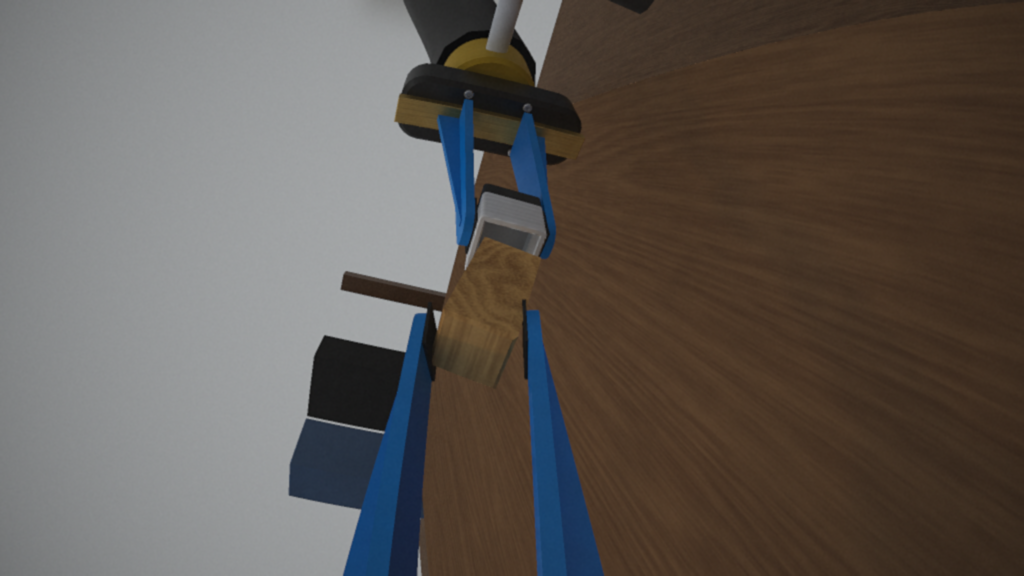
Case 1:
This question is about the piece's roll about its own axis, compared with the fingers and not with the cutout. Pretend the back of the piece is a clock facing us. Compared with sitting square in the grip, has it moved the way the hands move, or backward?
It has moved the way the hands move, 19°.
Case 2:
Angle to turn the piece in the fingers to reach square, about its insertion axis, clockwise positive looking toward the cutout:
-19°
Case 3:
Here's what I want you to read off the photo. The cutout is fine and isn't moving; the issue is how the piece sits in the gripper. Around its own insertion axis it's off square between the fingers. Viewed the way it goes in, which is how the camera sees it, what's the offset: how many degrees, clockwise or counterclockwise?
19 degrees clockwise
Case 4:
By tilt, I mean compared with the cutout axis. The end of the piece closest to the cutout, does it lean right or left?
It leans right.
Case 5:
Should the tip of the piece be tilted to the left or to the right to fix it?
The tip should be tilted to the left.
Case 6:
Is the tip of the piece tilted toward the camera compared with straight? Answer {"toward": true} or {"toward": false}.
{"toward": false}
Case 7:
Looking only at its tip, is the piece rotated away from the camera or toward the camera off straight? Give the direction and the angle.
Away from the camera, 3°
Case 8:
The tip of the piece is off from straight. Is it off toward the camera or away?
away
